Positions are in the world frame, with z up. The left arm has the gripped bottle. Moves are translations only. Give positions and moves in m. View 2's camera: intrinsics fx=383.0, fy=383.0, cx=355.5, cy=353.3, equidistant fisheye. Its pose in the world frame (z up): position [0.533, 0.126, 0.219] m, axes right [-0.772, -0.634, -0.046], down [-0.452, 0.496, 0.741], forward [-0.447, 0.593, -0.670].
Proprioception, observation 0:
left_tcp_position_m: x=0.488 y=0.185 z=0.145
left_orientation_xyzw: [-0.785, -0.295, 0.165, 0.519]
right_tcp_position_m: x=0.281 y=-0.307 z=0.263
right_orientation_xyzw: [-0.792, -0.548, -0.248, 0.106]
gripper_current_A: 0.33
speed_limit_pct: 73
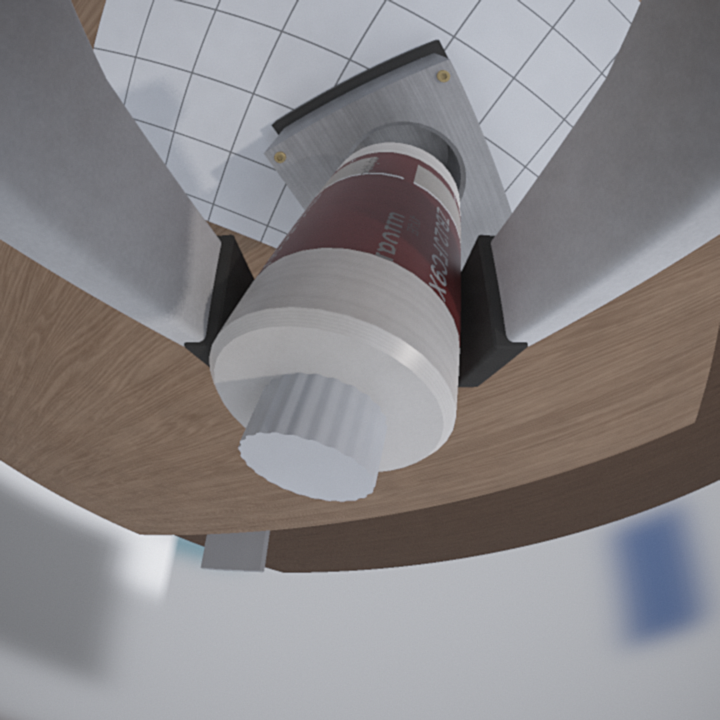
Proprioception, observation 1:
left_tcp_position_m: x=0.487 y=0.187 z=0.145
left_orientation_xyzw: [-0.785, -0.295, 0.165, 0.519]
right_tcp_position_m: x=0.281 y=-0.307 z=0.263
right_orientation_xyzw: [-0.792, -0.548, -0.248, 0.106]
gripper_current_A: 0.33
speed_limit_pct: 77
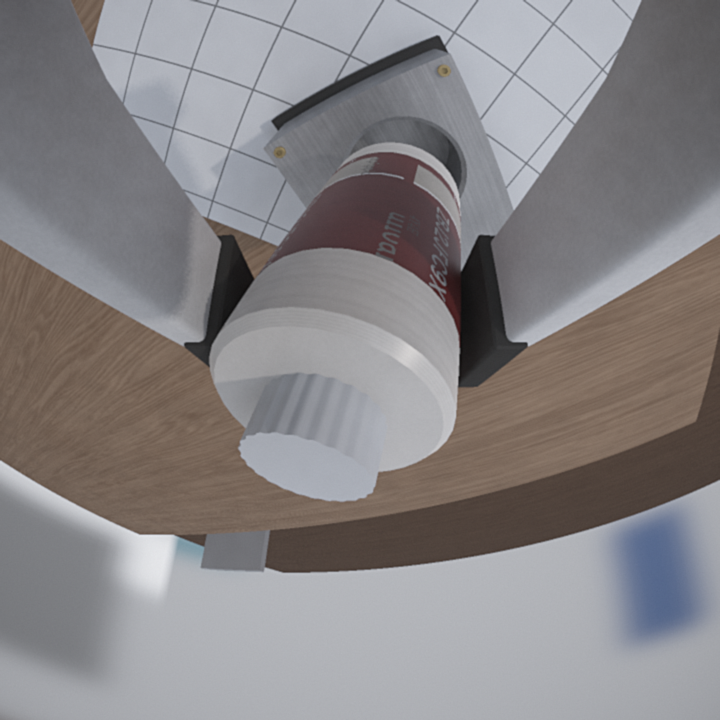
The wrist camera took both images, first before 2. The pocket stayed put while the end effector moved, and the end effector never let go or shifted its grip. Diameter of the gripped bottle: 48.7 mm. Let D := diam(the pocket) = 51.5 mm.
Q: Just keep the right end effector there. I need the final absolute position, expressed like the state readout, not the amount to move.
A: x=0.281 y=-0.307 z=0.263
